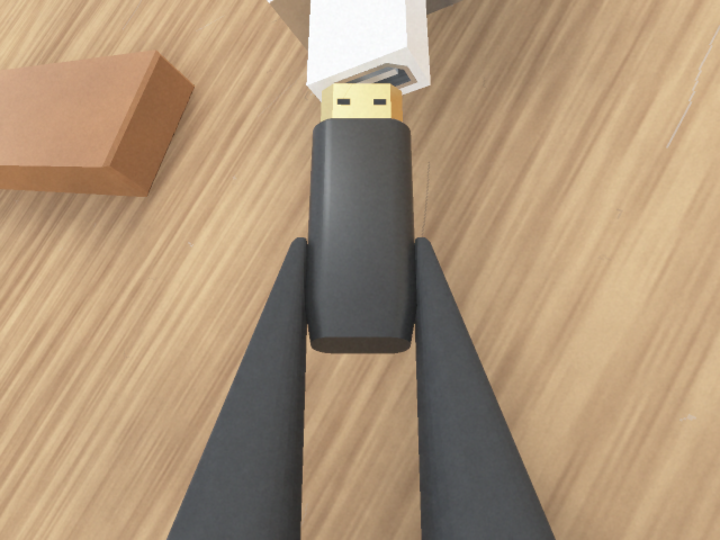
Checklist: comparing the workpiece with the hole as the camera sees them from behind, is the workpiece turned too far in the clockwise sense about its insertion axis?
Yes

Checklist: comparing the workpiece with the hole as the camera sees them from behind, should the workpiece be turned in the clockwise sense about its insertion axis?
No

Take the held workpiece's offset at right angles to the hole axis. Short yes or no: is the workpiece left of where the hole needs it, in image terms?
Yes

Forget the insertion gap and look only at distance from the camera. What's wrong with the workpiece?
Too close to the camera.
